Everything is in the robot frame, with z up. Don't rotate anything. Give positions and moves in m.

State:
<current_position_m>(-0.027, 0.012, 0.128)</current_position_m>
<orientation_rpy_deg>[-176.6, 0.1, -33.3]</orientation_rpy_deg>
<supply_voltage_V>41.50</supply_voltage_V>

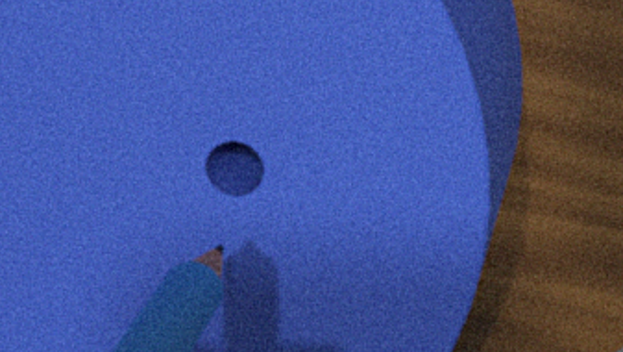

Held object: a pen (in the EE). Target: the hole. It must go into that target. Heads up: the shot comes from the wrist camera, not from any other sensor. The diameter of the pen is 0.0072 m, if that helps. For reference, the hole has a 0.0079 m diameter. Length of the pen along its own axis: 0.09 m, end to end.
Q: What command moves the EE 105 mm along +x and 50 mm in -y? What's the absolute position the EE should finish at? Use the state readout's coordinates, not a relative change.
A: (0.078, -0.038, 0.128)

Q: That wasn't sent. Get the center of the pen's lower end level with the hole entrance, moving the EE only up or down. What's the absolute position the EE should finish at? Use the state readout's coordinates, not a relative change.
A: (-0.027, 0.012, 0.114)

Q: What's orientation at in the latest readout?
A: [-176.6, 0.1, -33.3]
